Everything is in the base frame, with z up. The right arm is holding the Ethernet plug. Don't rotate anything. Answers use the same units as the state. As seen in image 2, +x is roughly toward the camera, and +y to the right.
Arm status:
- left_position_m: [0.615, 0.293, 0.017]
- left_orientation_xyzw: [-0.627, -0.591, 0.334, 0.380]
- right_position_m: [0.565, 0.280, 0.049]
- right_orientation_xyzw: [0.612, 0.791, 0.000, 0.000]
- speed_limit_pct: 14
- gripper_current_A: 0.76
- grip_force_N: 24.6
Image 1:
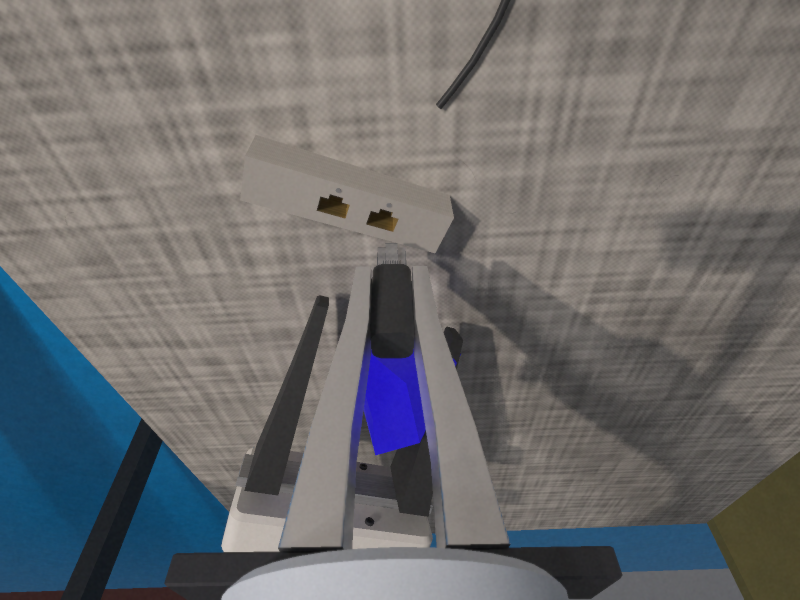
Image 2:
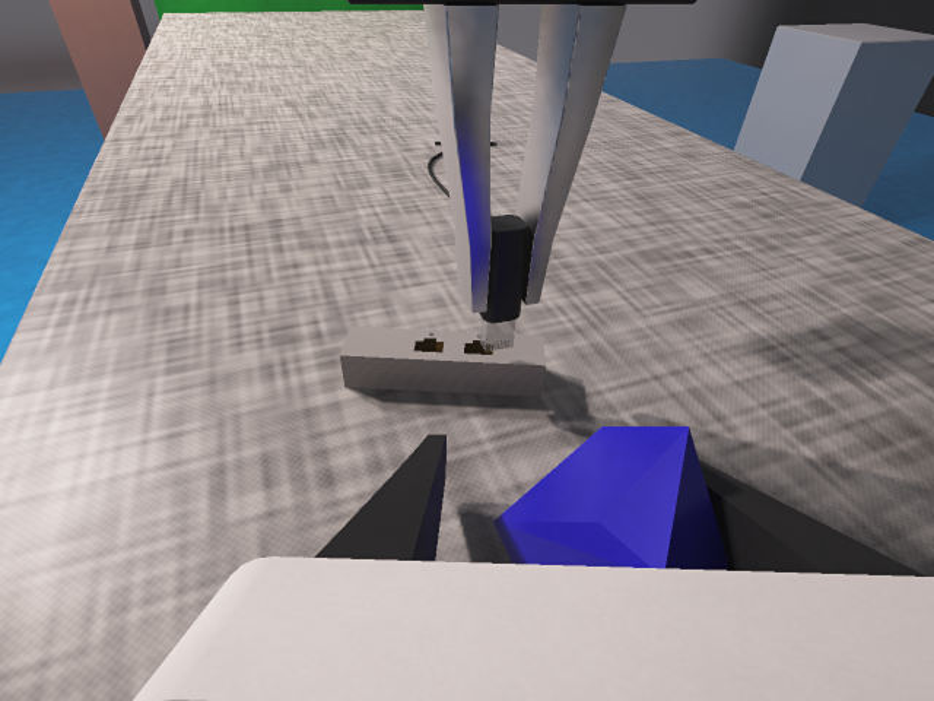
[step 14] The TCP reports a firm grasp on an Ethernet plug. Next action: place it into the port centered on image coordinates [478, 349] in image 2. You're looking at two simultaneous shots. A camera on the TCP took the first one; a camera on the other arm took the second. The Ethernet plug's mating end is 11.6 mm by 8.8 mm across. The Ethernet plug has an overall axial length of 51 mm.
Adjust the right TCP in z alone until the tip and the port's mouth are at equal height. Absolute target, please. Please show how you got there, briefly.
Now at [0.565, 0.280, 0.049]
Move by [0.000, 0.000, -0.009]
x: 0.565 + 0.000 = 0.565
y: 0.280 + 0.000 = 0.280
z: 0.049 - 0.009 = 0.040
Answer: [0.565, 0.280, 0.040]
